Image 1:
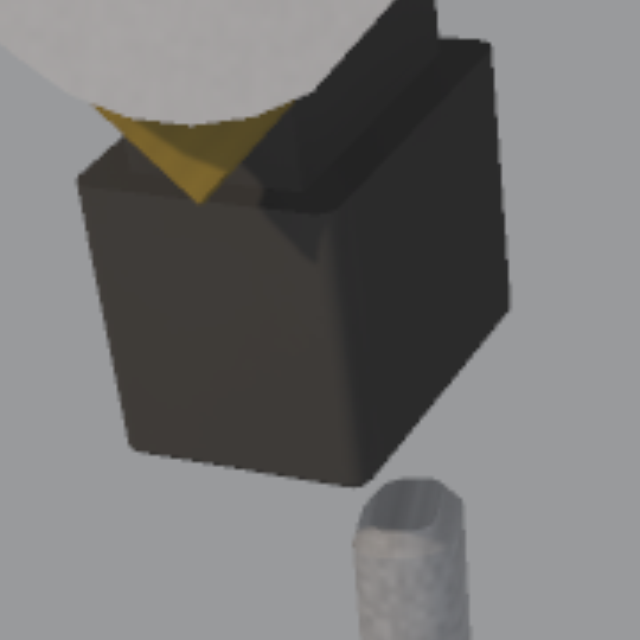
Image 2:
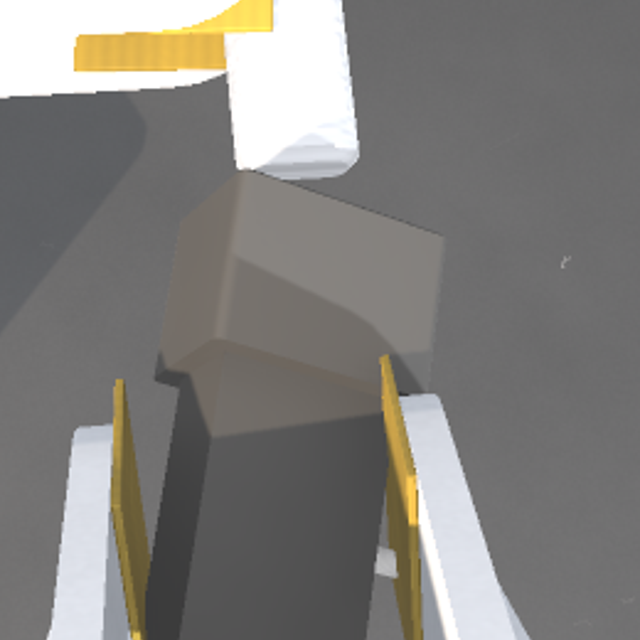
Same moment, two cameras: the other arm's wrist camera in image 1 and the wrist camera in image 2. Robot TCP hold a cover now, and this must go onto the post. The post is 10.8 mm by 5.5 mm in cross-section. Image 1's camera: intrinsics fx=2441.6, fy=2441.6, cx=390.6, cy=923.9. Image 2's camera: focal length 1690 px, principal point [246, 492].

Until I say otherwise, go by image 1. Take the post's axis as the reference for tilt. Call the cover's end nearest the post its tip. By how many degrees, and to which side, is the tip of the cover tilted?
2° to the right

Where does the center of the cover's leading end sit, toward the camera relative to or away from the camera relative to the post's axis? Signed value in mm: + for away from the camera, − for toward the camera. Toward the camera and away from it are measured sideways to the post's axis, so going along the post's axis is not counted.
+0.5

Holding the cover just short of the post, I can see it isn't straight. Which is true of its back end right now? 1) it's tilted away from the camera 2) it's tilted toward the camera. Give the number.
2

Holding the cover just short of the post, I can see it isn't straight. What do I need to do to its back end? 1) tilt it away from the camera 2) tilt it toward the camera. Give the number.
1

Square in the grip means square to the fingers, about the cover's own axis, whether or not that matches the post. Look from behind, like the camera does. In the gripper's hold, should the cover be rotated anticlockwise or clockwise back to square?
It should be rotated anticlockwise by 27 degrees.

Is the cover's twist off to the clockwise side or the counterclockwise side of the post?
clockwise

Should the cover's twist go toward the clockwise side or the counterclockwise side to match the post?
counterclockwise
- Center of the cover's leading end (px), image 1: [325, 377]
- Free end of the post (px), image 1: [407, 504]
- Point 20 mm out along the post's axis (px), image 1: [381, 114]
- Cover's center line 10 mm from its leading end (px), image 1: [301, 197]
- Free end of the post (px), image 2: [298, 171]
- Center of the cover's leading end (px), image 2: [311, 228]
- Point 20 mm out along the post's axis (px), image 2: [322, 390]
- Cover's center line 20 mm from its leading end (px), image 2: [278, 455]
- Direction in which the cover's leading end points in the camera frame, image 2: [0.15, -0.95, 0.26]
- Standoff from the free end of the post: 7.0 mm
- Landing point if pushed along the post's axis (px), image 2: [303, 151]
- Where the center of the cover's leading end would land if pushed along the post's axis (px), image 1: [335, 506]

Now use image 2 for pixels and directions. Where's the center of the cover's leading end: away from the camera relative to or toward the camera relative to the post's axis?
Toward
